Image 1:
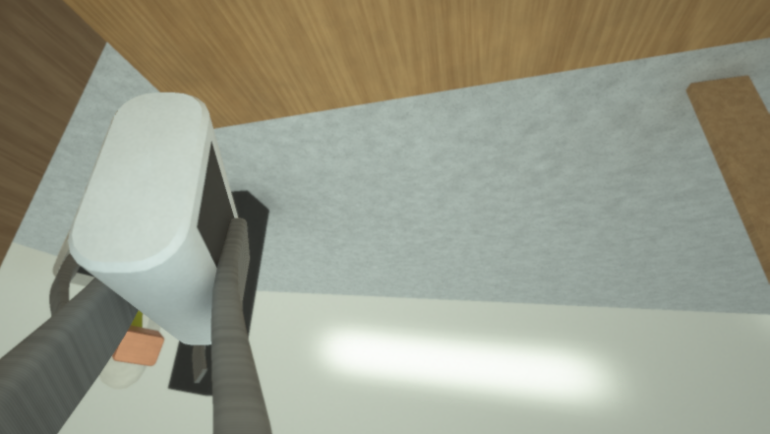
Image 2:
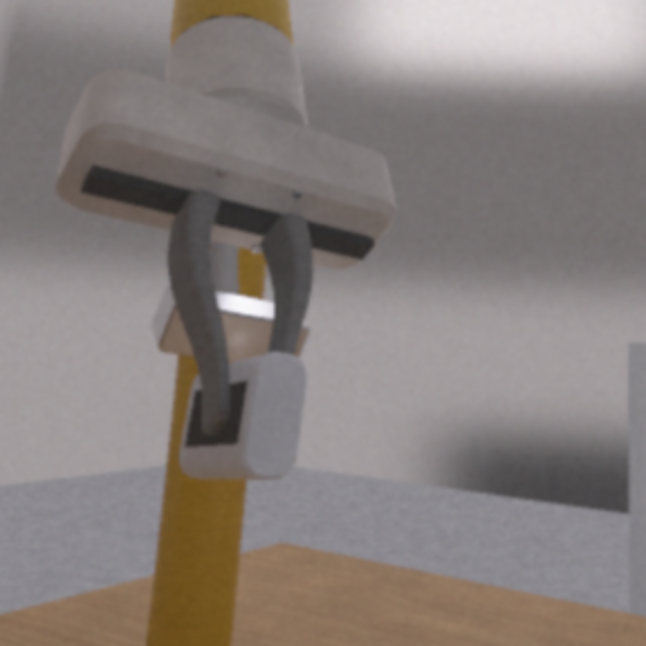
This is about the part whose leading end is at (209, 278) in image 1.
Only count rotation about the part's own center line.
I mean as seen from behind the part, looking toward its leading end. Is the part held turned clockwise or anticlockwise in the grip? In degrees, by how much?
0°
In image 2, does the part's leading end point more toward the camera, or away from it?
Toward
